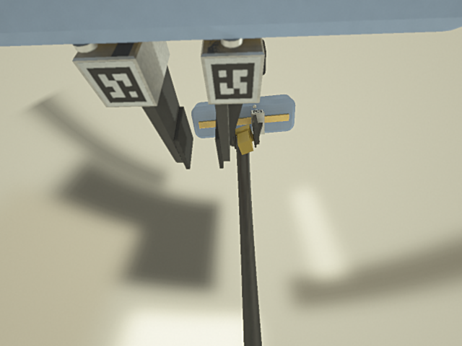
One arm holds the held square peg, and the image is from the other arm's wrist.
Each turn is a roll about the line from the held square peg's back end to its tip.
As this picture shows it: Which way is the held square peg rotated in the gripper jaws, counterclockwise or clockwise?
counterclockwise
